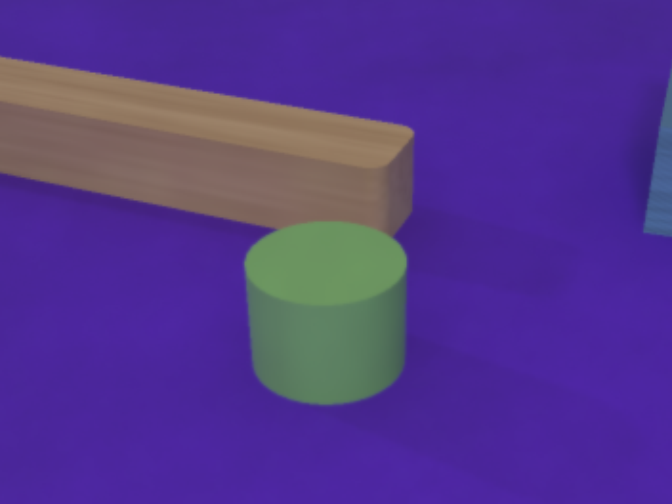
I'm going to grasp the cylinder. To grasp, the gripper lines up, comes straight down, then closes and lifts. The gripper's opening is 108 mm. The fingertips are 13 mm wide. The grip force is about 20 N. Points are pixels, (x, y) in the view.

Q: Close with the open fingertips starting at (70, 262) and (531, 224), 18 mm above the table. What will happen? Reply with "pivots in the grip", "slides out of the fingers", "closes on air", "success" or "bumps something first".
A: slides out of the fingers
